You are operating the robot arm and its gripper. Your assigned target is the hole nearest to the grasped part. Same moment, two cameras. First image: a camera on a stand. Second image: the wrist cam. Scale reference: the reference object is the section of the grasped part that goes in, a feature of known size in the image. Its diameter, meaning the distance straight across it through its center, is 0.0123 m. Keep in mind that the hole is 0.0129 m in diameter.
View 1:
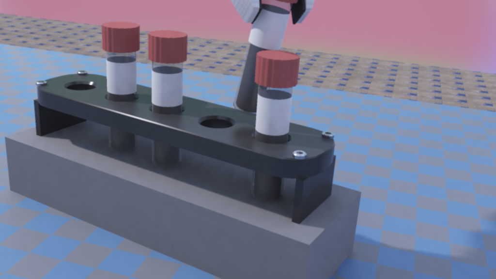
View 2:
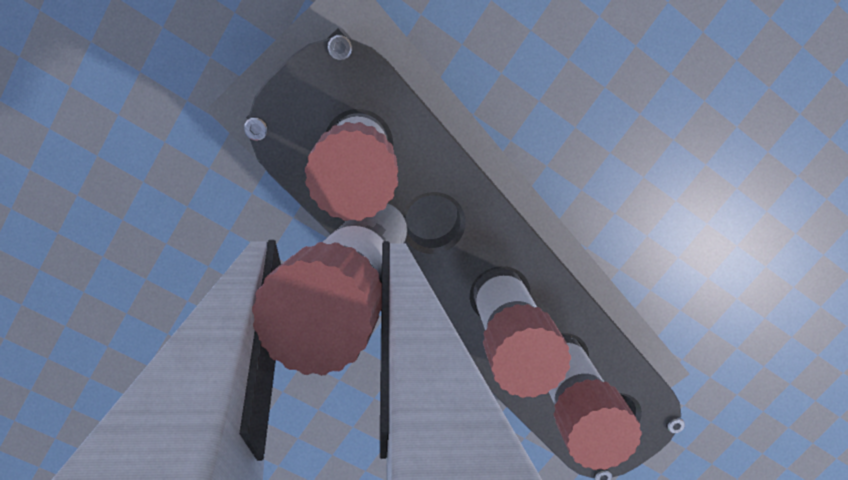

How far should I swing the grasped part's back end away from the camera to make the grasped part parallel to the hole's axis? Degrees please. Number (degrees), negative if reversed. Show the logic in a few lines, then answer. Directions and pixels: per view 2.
Tip at (379, 228)
50 mm back along its center line: (322, 304)
If it were straight, that would be at (378, 343)
The difference has a component of 42.7 px towards the camera
At about 6.56 px/mm, that's 42.7 / 6.56 = 6.5 mm
Its back end leans asin(6.5 / 50) = 7° that way, so its tip points away from the camera
Answer: 7
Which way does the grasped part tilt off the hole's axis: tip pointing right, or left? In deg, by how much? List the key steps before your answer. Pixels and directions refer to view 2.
Tip at (379, 228)
50 mm back along its center line: (322, 304)
If it were straight, that would be at (378, 343)
The difference has a component of 48.8 px left
At about 7.34 px/mm, that's 48.8 / 7.34 = 6.6 mm
Its back end leans asin(6.6 / 50) = 8° that way, so its tip points right
Answer: right, 8°
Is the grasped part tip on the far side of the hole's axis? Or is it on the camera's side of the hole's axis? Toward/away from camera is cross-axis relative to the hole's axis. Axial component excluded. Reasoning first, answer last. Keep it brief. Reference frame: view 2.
View 2: tip at (379, 228), hole at (433, 223)
View 1: tip at (247, 109), hole at (216, 121)
Let g be the gap along the axis, d the offset away from view 2's camera, and s the offset to the right in view 2
s ≈ -12.2 mm
In view 2 it looks -2.1 mm out along the axis: 0.32 g + 0.94 d + 0.14 s = -2.1
In view 1 it looks 5.5 mm out along the axis: 0.94 g + 0.31 d - 0.13 s = 5.5
Solving: g = 4.8 mm, d = -2.1 mm
Answer: camera's side
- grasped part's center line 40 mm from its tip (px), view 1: (273, 11)
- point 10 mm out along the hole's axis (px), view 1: (217, 97)
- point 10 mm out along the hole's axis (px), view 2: (437, 237)
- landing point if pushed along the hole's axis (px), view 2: (379, 222)
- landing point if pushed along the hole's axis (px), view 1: (246, 120)
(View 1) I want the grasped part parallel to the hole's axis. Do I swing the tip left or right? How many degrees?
right, 10°
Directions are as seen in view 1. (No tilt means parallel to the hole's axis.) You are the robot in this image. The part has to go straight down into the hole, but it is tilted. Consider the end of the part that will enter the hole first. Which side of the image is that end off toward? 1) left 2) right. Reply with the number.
1
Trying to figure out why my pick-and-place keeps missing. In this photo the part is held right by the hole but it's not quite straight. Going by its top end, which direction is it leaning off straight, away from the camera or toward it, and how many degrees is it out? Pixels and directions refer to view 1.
Toward the camera, 4°
